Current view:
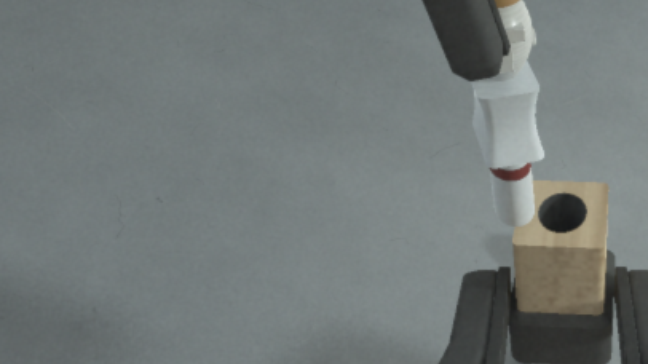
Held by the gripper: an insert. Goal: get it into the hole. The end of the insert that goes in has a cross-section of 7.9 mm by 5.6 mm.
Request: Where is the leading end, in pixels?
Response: x=514, y=210

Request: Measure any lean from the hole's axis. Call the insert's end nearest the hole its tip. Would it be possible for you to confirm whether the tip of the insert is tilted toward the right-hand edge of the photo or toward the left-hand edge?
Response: It is tilted toward the right-hand edge.

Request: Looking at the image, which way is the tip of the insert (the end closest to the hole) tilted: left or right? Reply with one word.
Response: right

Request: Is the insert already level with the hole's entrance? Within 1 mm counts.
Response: Yes

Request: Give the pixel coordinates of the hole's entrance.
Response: x=562, y=212

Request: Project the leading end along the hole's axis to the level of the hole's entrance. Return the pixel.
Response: x=514, y=212

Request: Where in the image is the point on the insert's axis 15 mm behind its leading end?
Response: x=504, y=116

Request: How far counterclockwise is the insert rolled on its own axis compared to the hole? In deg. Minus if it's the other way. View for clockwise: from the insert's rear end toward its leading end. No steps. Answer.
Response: 19

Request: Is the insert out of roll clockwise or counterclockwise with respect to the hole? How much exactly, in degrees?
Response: Counterclockwise, 19°

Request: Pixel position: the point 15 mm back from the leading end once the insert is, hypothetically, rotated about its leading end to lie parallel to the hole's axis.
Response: x=508, y=117

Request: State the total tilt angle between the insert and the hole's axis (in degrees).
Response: 2°
